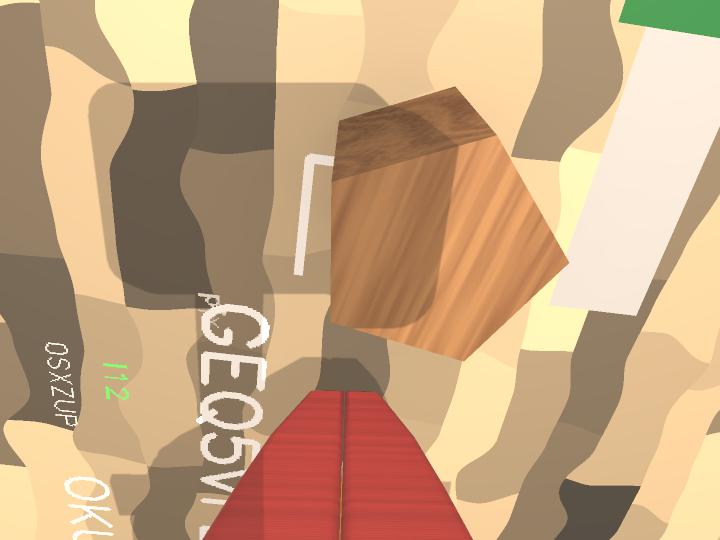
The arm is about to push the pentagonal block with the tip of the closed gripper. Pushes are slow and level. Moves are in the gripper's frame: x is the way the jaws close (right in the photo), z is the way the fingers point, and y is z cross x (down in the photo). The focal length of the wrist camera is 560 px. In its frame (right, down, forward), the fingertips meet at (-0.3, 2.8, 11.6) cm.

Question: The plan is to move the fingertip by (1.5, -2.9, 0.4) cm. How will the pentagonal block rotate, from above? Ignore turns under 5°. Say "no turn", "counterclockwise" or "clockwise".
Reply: counterclockwise
